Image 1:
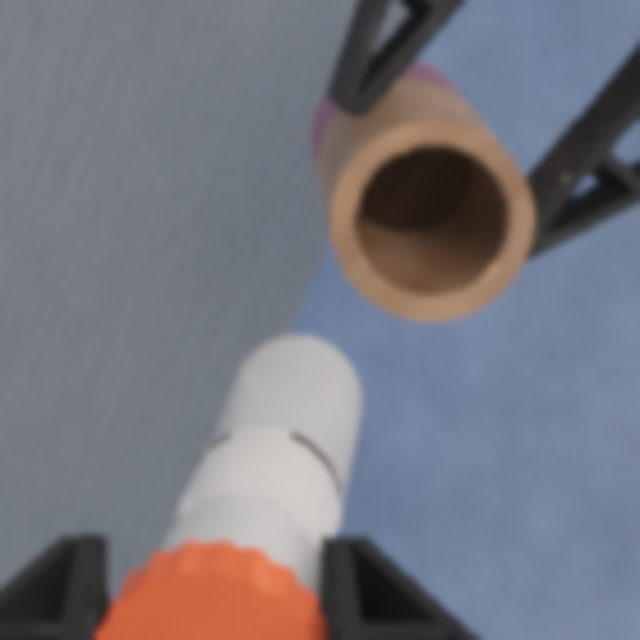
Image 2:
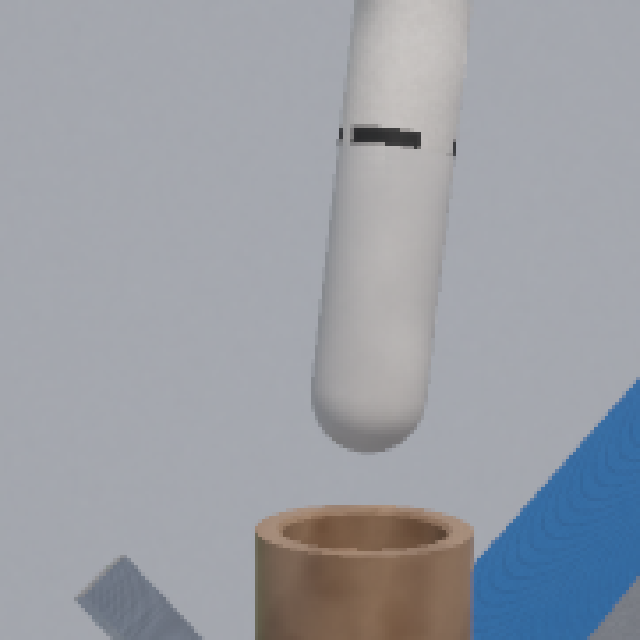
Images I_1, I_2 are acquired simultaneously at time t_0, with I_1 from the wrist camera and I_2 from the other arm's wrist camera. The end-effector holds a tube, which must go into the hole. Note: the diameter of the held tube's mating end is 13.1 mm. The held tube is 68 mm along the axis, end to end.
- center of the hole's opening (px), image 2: (364, 528)
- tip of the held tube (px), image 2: (362, 451)
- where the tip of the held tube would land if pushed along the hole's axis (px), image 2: (361, 483)
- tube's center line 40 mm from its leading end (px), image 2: (402, 95)
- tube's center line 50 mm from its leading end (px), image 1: (240, 576)
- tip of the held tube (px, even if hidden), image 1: (303, 382)
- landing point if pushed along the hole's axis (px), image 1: (301, 371)
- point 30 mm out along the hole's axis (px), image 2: (369, 219)
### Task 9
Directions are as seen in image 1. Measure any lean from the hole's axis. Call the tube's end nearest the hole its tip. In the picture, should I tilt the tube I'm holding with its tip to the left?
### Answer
Yes
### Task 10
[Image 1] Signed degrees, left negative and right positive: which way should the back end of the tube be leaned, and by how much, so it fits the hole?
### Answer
+7°
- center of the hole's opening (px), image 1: (432, 222)
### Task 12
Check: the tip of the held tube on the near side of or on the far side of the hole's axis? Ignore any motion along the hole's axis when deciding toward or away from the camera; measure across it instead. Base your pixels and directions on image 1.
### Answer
far side
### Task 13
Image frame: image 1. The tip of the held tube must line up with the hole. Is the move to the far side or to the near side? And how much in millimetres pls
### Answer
near side, 12.0 mm
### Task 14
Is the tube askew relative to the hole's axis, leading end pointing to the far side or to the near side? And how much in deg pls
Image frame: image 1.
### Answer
far side, 2°
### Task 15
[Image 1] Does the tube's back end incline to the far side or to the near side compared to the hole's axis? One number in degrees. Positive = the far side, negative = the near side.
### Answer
-2
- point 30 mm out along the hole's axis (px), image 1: (466, 296)
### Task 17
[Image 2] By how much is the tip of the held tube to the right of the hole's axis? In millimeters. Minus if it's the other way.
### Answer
-0.4
